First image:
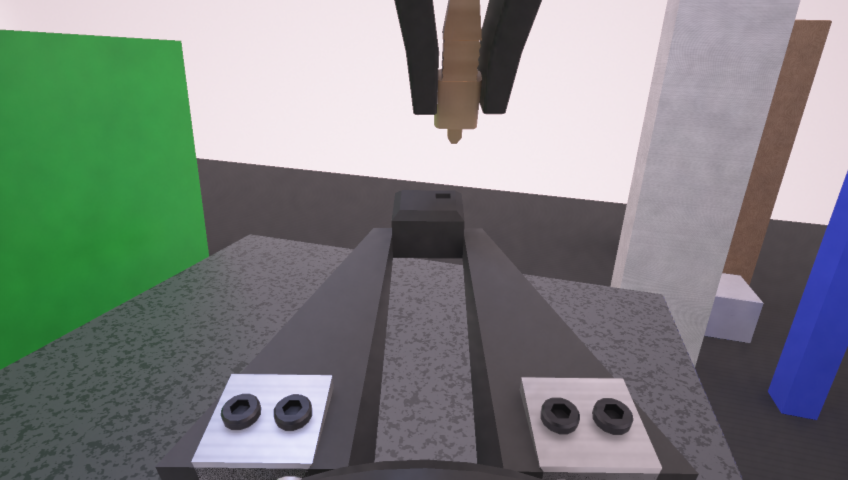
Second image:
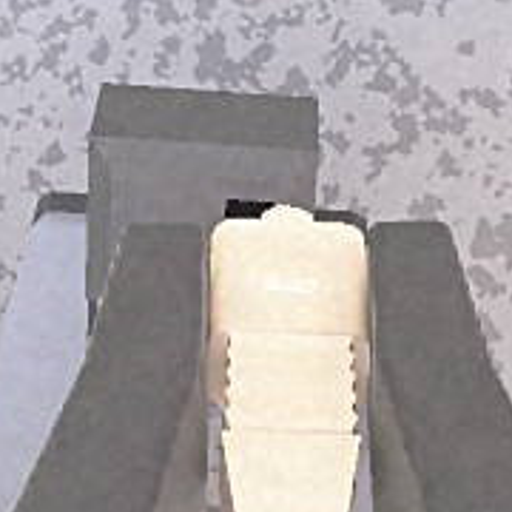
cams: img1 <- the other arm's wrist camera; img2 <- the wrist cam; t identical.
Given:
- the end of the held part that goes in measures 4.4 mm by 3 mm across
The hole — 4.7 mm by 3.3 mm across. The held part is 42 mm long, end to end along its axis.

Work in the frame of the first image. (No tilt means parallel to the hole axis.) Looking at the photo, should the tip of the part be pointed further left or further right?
It should be pointed further right.
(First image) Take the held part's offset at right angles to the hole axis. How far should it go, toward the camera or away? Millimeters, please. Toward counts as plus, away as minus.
+7.7 mm
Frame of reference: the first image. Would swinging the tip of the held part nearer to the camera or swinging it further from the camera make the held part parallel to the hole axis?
nearer
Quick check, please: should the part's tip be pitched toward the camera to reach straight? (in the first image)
Yes
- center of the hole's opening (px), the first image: [443, 196]
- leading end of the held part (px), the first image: [453, 142]
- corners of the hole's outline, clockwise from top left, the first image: [435, 193], [450, 193], [450, 198], [435, 198]
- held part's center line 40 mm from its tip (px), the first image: [463, 6]
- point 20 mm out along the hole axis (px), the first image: [444, 135]
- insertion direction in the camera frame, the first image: [0.00, 0.83, 0.56]
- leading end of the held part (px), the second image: [286, 212]
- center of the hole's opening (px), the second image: [249, 216]
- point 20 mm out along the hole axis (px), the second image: [244, 315]
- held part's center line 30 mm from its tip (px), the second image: [288, 439]
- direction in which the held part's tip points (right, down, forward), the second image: [-0.02, -0.62, 0.78]
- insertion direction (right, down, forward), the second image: [-0.02, -0.48, 0.87]
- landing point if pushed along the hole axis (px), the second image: [287, 145]
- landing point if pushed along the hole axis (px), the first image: [452, 185]
